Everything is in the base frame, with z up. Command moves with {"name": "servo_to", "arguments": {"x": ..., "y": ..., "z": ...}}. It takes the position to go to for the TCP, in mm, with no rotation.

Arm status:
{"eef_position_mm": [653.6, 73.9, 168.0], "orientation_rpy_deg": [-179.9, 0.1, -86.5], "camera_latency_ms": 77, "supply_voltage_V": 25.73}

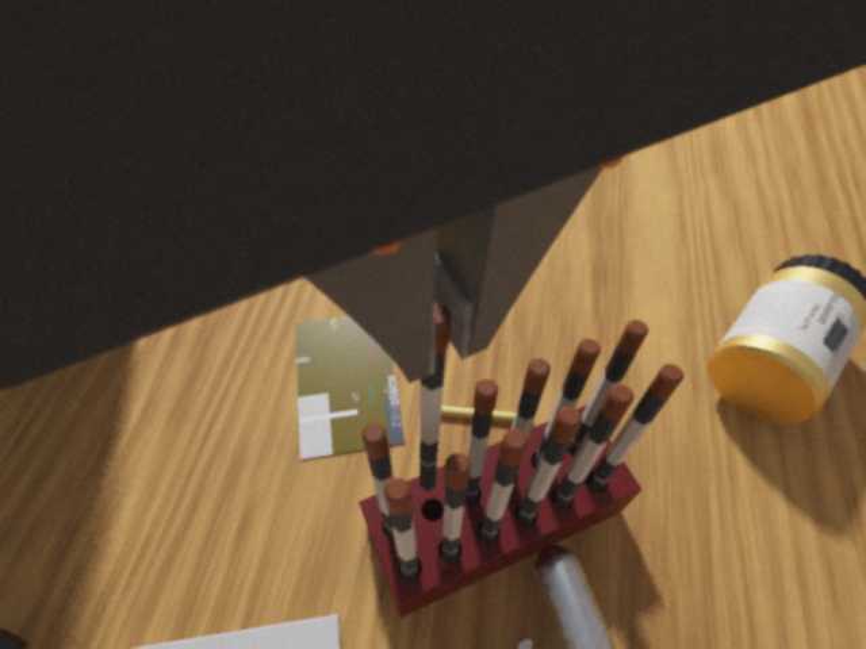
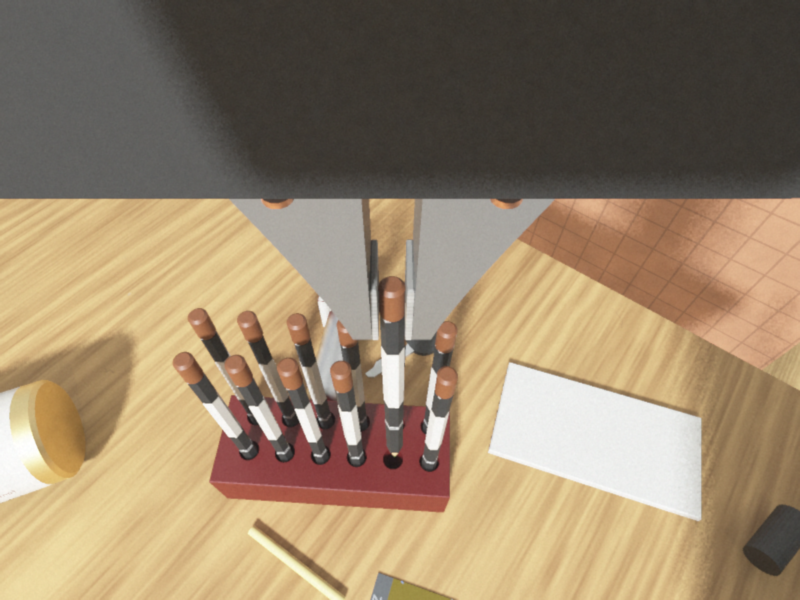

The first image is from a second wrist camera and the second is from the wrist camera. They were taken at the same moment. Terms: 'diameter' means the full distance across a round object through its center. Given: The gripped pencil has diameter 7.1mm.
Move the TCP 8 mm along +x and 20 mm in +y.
{"name": "servo_to", "arguments": {"x": 661.6, "y": 93.9, "z": 168.0}}
